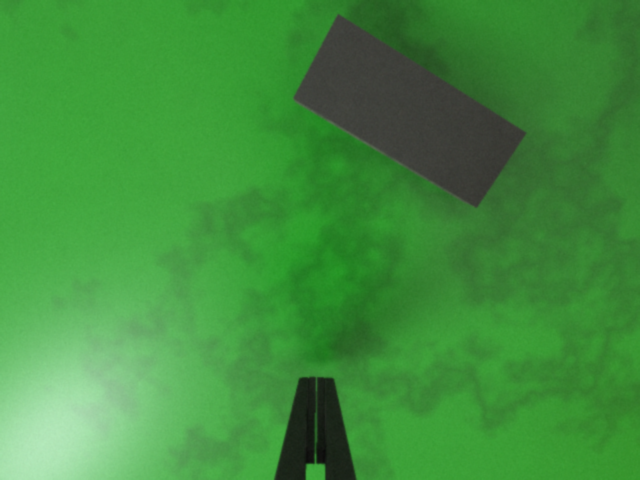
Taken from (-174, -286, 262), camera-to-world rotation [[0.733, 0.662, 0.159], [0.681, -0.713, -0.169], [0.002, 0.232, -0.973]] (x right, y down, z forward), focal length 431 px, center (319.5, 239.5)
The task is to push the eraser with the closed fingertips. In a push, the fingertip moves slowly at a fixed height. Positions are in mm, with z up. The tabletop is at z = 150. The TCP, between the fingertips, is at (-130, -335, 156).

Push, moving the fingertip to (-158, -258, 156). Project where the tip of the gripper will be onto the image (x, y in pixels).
(450, 94)

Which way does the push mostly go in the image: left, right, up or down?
up

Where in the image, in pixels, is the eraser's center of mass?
(406, 116)

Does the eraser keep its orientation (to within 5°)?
No
